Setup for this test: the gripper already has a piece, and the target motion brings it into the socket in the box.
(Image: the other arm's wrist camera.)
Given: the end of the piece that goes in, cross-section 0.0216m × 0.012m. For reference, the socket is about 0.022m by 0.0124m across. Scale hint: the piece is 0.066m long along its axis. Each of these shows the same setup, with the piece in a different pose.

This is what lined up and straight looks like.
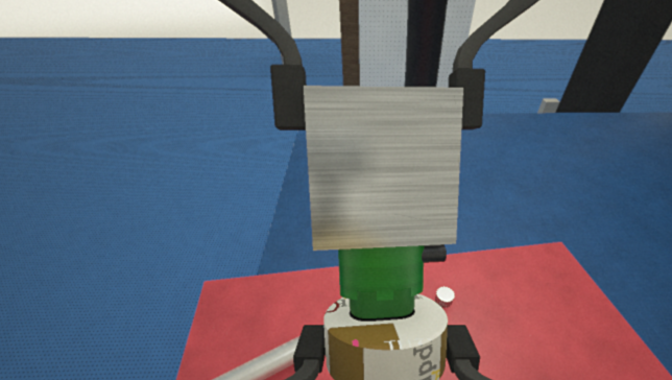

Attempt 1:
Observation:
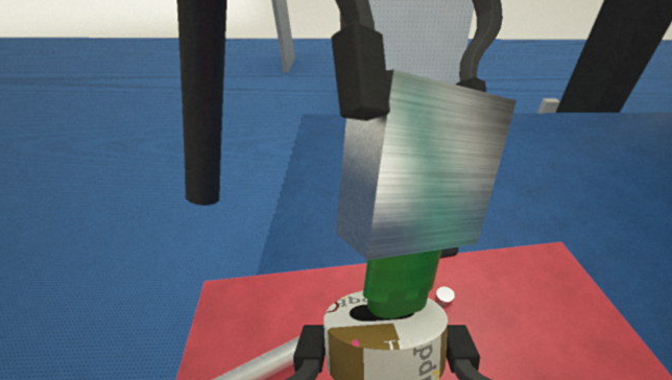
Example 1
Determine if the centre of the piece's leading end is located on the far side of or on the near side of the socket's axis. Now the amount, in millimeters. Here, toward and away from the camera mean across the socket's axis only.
1 mm to the far side
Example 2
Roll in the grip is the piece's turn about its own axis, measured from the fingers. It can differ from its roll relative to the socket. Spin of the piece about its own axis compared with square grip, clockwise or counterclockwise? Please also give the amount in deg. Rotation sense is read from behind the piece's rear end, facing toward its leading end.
16° clockwise
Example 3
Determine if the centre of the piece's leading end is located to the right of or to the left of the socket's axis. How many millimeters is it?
5 mm right
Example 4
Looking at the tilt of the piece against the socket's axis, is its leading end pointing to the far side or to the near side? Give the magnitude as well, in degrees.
7° to the far side
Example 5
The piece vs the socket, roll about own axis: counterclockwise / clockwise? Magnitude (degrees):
25° counterclockwise
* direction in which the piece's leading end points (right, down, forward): [-0.13, 0.93, 0.35]

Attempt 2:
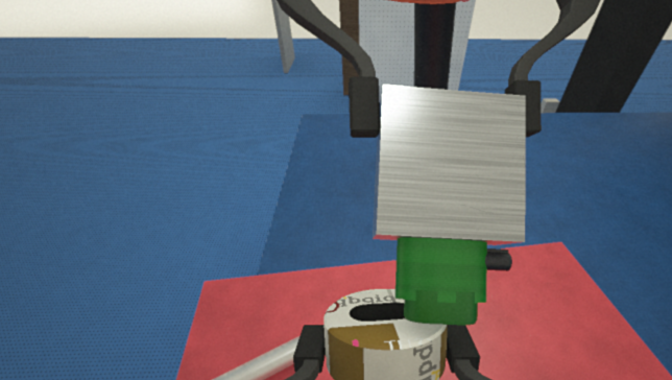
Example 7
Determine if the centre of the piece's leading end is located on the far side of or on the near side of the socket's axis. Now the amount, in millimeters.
9 mm to the near side
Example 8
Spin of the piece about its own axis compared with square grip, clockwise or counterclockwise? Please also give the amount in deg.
3° clockwise
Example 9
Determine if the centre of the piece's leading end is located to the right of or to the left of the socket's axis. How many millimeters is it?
18 mm right
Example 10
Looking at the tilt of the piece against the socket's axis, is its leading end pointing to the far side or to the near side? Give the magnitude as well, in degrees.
18° to the near side
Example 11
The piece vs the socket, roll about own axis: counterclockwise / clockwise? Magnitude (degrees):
4° clockwise
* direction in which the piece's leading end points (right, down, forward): [-0.05, 0.99, -0.09]

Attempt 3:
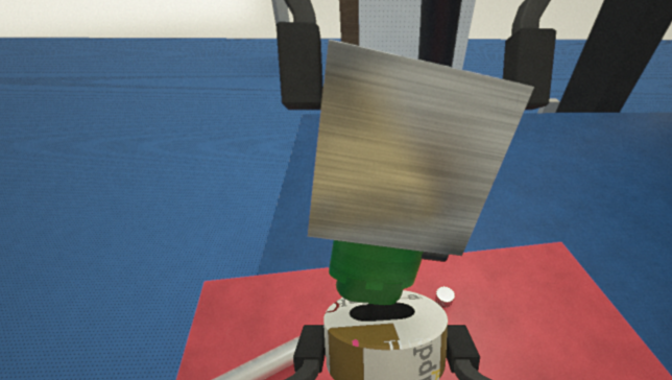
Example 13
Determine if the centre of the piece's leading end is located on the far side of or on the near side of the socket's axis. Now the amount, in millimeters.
1 mm to the near side
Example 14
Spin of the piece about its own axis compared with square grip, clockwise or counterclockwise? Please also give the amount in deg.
2° clockwise
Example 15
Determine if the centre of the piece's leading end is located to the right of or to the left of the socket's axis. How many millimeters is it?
4 mm left
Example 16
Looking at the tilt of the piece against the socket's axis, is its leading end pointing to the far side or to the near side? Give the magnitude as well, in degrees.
18° to the far side
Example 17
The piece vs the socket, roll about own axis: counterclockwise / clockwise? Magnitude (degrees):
1° clockwise
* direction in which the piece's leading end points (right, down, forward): [-0.19, 0.84, 0.51]

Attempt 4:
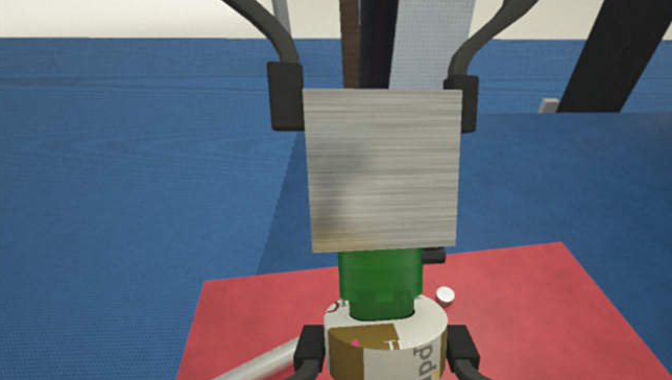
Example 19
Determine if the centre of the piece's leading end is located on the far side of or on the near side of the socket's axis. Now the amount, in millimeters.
0 mm
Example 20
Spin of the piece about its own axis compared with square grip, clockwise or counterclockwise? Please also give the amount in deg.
9° clockwise
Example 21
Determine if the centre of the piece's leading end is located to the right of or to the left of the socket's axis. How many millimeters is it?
0 mm
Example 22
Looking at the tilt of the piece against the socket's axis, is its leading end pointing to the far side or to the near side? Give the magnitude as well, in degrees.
0°
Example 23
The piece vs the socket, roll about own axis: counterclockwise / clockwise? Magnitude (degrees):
0°
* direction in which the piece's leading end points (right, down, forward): [0.02, 0.98, 0.22]
